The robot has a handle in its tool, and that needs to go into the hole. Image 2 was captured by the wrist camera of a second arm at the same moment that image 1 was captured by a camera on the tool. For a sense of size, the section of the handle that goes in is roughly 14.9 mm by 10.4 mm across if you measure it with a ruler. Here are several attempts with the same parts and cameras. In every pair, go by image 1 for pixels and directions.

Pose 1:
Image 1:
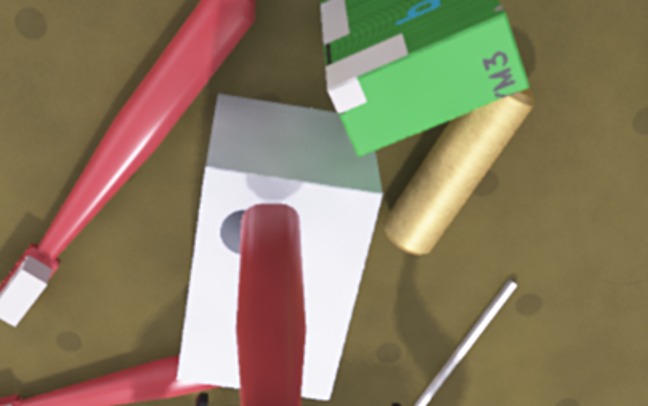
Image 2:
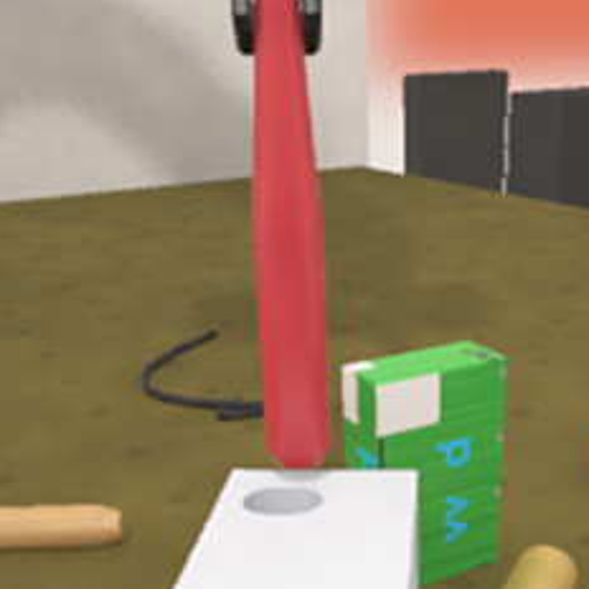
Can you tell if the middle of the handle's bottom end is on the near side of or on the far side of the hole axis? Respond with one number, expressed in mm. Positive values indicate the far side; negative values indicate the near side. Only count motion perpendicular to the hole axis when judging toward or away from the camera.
-9.1
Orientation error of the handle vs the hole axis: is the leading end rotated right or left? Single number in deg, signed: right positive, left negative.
-1
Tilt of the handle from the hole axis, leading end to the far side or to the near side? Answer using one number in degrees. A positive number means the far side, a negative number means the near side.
+3
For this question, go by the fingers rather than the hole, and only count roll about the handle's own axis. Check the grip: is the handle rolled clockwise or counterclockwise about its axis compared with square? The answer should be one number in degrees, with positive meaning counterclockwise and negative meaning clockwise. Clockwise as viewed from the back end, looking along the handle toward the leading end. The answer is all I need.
0
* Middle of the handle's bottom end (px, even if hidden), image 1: [271, 214]

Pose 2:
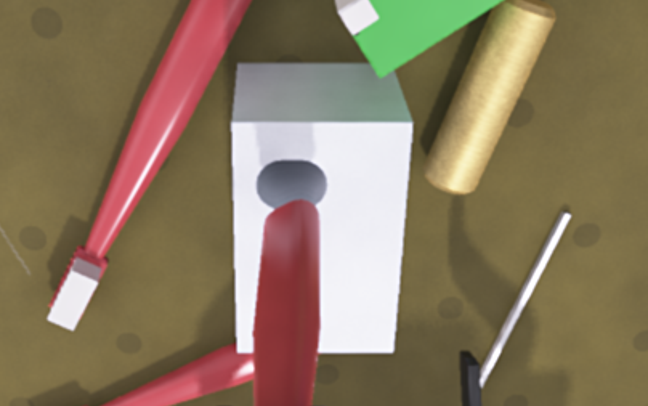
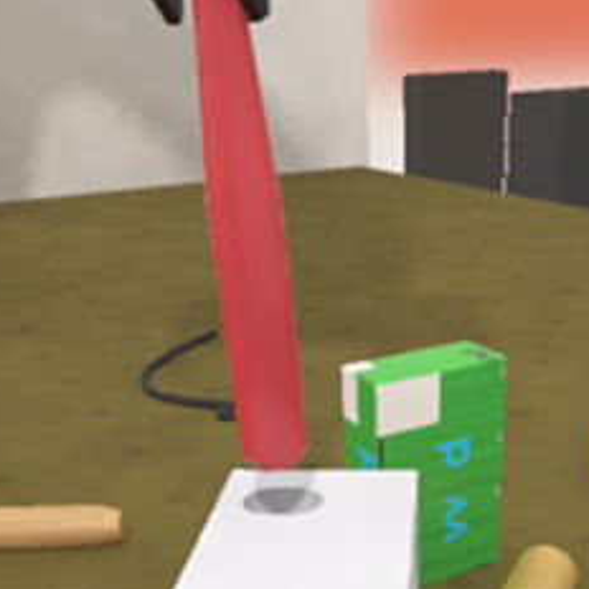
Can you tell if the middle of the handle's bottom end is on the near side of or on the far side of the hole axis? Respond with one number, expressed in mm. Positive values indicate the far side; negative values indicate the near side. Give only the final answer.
+3.4
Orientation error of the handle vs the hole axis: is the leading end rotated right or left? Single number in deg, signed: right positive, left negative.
+2
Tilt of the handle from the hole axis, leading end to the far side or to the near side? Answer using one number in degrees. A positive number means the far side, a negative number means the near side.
0
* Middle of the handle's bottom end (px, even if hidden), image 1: [292, 214]
